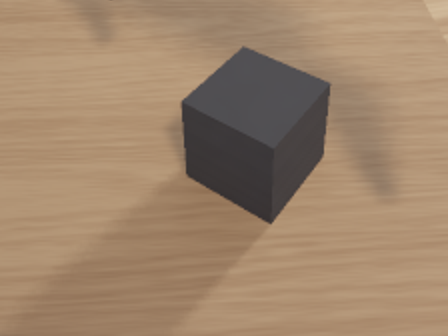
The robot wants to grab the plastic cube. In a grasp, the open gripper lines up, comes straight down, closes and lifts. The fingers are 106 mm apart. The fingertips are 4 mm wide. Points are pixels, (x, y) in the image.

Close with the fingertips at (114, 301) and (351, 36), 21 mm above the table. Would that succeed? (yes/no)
yes
